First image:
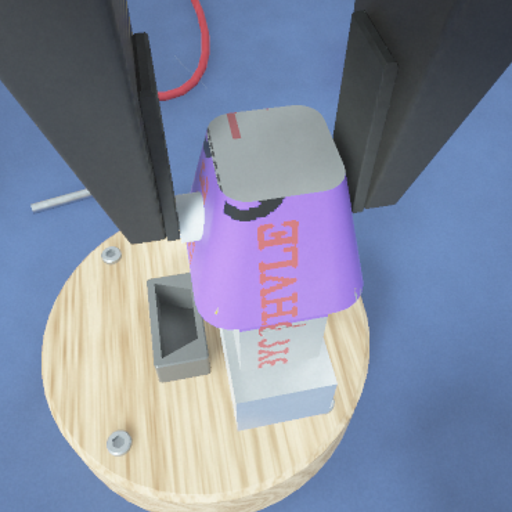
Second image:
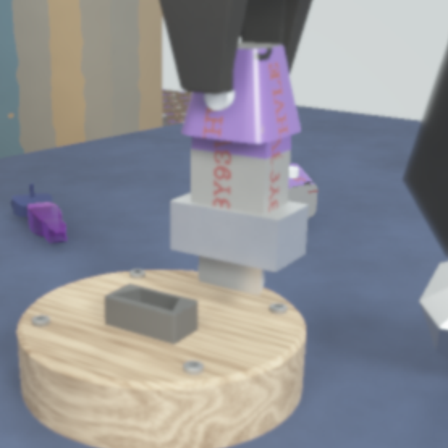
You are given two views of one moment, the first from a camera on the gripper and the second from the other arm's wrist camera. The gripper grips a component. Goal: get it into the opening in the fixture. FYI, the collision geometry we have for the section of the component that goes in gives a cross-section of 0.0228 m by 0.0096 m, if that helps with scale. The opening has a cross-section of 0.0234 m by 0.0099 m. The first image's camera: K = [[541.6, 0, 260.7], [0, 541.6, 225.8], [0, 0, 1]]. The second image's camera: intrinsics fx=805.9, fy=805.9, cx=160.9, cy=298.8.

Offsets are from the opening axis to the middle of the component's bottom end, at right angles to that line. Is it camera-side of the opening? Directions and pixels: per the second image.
No.

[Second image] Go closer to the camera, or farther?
Closer.

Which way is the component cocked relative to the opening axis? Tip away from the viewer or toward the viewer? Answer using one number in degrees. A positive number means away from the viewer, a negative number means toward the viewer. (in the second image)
0

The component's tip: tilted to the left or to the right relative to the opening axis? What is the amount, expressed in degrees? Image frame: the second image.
0°

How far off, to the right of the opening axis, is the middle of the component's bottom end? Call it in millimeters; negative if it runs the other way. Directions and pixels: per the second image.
27.2

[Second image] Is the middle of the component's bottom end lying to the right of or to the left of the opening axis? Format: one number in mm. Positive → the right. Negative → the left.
27.2
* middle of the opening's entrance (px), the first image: [176, 316]
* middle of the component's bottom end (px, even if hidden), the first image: [264, 363]
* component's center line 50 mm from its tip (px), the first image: [269, 246]
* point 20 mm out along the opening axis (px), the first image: [167, 275]
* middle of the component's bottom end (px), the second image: [236, 284]
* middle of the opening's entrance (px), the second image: [150, 297]
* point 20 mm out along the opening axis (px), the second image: [150, 237]
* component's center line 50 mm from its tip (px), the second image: [241, 128]
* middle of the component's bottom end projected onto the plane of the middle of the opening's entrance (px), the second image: [235, 290]
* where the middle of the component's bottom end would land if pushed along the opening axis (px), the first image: [264, 367]

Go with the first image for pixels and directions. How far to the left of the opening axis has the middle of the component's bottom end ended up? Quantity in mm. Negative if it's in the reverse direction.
-21.7
